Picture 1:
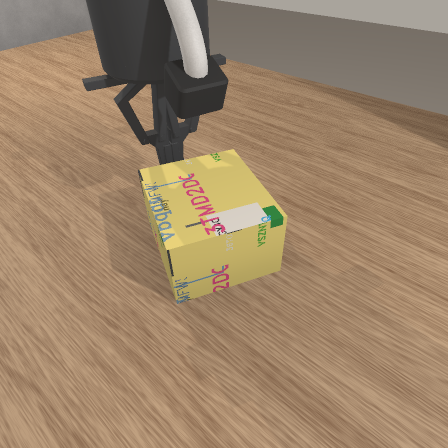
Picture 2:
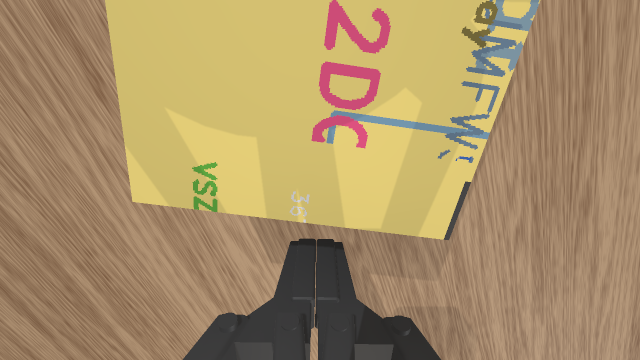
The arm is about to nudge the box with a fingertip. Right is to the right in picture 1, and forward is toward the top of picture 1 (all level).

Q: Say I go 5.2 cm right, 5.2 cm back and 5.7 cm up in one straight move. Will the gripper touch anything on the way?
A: Yes
